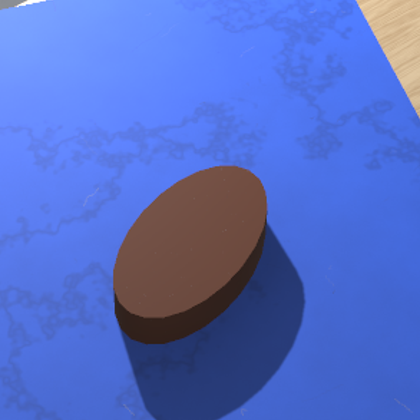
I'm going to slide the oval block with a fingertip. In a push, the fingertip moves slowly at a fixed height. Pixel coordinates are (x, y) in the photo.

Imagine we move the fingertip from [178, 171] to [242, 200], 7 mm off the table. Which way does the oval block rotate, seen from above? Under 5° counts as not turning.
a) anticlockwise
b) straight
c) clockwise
c
